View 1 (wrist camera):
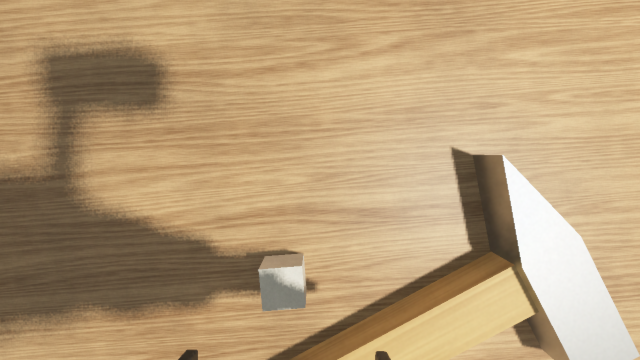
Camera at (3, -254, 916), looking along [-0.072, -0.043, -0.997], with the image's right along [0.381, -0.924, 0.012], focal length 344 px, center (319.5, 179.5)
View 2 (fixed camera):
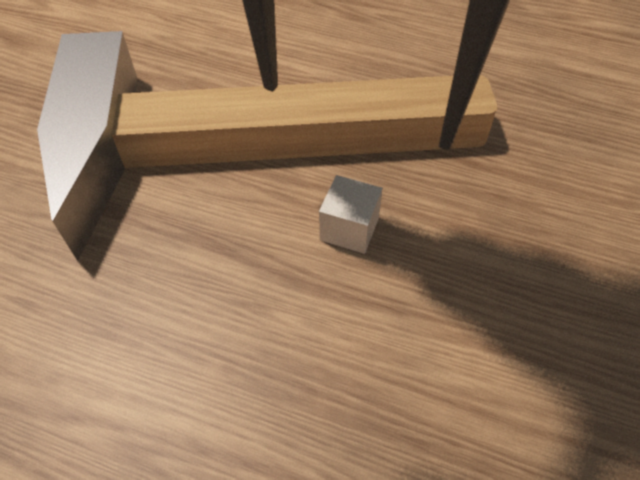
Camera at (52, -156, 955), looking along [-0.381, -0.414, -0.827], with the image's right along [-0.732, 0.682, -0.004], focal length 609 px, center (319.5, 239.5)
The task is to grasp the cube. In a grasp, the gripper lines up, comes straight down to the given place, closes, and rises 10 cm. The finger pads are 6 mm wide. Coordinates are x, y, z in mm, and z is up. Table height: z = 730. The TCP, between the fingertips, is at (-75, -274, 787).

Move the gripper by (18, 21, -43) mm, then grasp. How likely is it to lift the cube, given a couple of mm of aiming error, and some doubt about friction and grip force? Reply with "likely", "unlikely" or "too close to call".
unlikely

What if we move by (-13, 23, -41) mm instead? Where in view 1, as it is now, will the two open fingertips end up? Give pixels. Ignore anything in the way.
(173, 314) and (309, 316)
